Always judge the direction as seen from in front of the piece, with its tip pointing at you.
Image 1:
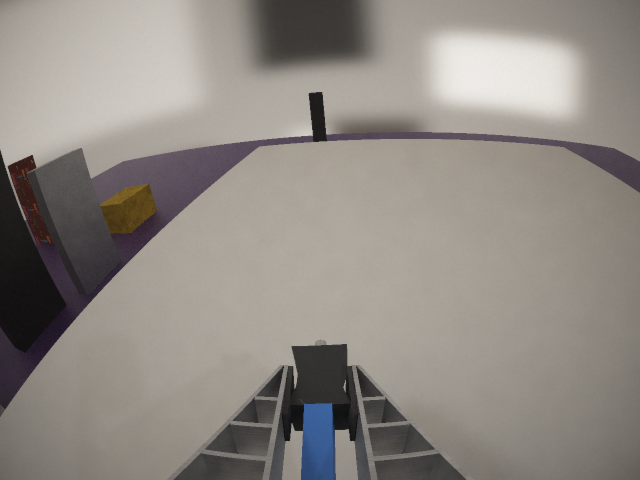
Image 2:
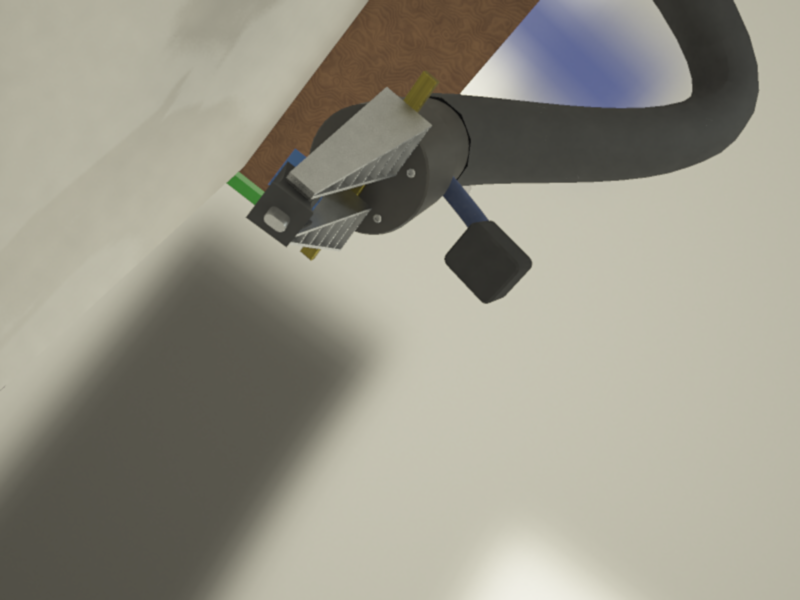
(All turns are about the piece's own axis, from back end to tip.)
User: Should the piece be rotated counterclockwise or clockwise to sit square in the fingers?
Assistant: counterclockwise
